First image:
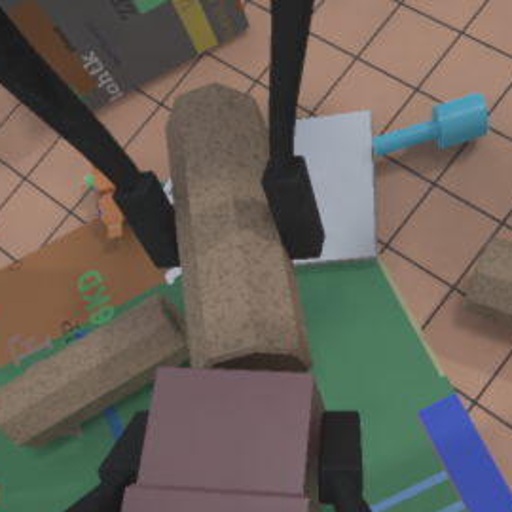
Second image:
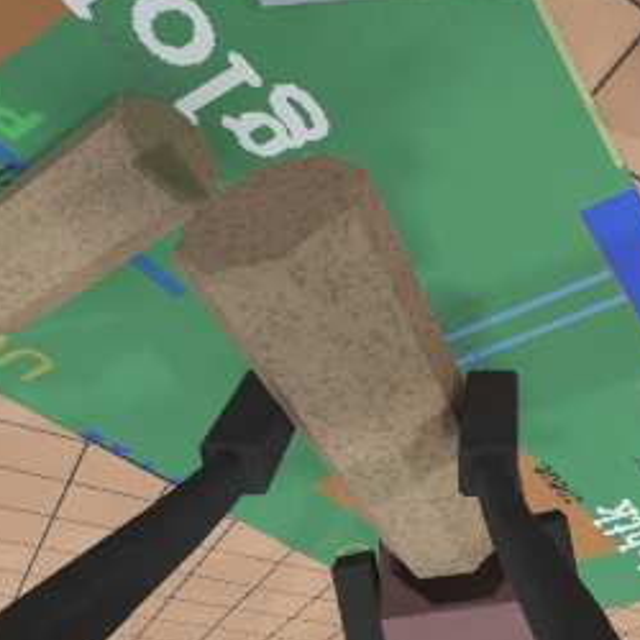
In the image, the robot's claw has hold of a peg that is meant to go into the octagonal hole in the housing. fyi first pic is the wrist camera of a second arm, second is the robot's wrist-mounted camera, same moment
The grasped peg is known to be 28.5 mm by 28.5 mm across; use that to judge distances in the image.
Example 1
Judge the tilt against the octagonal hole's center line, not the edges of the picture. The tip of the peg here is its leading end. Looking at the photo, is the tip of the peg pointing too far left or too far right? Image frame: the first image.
It's pointing too far right.
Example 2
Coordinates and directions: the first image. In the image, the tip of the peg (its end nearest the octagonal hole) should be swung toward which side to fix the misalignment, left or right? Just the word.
left
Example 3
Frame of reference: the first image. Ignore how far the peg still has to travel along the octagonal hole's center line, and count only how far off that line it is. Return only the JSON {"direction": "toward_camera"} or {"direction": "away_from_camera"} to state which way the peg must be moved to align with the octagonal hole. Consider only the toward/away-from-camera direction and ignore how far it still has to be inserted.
{"direction": "toward_camera"}
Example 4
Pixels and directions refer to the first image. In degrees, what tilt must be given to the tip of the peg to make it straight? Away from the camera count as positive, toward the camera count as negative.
+5.2°
